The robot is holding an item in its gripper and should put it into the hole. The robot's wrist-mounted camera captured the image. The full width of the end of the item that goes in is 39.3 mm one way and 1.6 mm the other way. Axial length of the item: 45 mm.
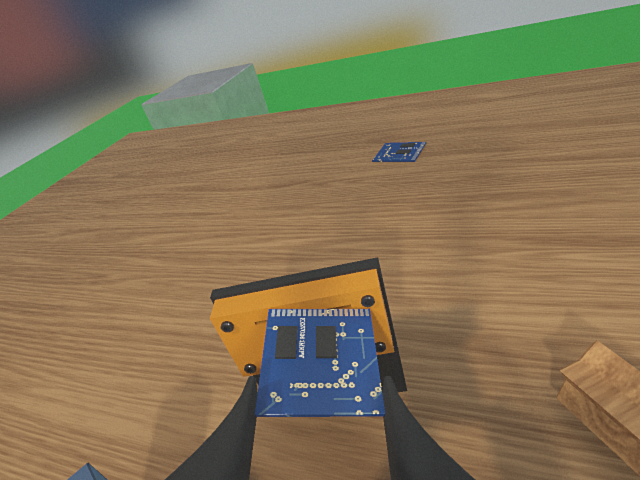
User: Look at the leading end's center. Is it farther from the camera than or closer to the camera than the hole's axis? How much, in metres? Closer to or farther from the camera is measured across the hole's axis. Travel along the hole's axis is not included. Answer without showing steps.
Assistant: 0.0044 m closer
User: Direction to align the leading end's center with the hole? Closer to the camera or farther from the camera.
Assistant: farther
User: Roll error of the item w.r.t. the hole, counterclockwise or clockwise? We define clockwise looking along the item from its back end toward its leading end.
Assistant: clockwise
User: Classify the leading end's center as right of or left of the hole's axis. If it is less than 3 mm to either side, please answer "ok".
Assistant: right
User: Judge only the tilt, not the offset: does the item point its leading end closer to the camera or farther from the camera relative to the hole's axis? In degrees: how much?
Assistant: 0.4 degrees farther
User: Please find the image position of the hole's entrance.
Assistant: (302, 315)
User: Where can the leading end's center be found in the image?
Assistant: (319, 310)
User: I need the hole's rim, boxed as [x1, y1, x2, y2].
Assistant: [254, 304, 351, 325]
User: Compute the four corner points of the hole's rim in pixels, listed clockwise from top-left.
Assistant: (254, 322), (350, 304), (351, 308), (255, 325)
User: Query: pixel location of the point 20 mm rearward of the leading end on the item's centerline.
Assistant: (319, 350)
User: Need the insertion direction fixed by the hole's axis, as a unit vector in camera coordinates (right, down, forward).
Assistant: [0.00, -0.58, 0.81]
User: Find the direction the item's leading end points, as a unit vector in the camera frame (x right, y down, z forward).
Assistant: [-0.01, -0.58, 0.82]
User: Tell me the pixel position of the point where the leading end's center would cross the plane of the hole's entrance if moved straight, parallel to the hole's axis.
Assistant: (319, 307)
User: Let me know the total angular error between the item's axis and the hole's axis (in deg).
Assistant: 0.5
